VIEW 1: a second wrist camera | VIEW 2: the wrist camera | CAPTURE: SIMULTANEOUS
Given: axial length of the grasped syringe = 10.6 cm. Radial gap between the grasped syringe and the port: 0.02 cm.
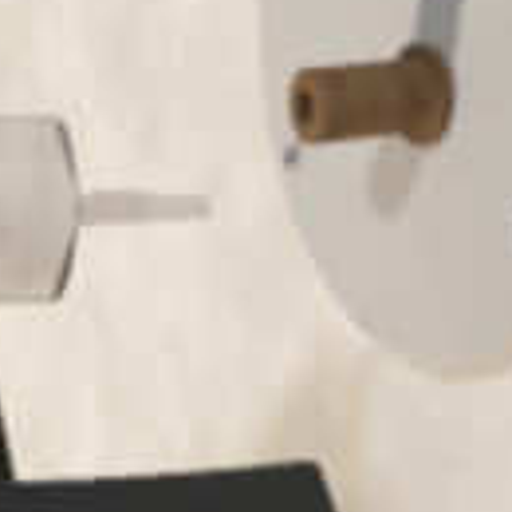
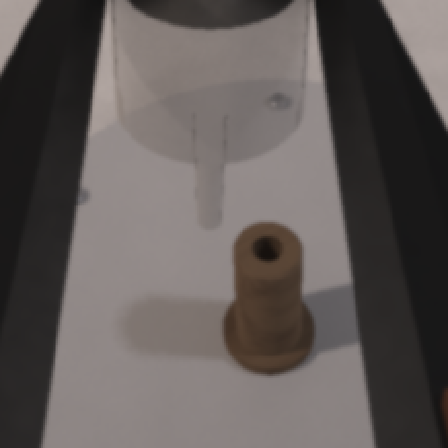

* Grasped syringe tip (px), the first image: (205, 206)
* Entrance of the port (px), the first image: (304, 107)
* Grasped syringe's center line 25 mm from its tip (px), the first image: (21, 209)
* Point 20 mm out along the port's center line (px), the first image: (172, 120)
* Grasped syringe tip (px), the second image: (209, 220)
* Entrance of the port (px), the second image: (267, 248)
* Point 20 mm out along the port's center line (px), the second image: (266, 153)
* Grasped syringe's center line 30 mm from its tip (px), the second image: (210, 37)
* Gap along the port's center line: 17 mm
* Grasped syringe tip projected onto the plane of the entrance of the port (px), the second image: (213, 298)
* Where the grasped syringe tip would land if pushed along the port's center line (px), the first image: (315, 193)
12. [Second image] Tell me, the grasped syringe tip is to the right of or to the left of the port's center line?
Left
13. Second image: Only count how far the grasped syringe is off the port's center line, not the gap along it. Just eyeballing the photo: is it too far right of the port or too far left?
It's too far left.
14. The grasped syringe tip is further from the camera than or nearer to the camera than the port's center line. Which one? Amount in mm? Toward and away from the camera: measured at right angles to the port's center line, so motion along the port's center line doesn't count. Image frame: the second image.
Nearer, 8 mm
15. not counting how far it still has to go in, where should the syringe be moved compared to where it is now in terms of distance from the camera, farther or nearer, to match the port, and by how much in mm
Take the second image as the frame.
farther, 8 mm
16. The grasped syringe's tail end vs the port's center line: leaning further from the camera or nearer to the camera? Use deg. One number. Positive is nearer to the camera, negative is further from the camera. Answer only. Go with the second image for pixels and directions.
-5
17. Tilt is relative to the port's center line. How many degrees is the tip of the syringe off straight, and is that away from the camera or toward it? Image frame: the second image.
5°, toward the camera
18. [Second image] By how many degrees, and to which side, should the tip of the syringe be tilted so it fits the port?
2° to the right
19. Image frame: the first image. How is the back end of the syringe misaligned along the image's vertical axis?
Tilted up
